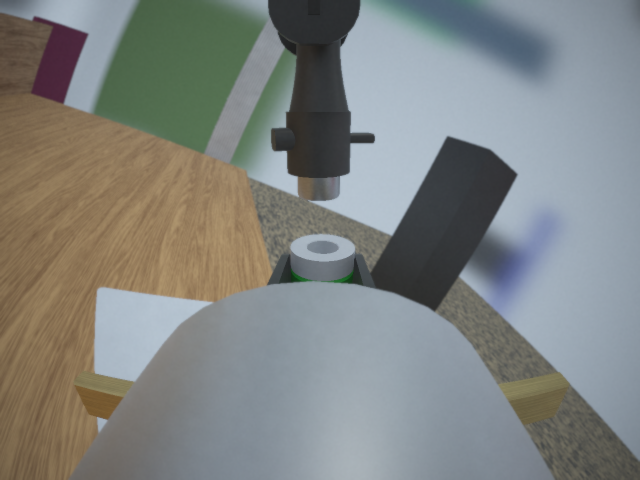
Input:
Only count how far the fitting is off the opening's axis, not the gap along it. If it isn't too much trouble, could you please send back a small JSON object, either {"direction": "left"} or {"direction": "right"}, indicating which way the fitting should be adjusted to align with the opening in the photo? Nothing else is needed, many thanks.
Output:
{"direction": "right"}

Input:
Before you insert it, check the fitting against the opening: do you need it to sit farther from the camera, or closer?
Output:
Farther
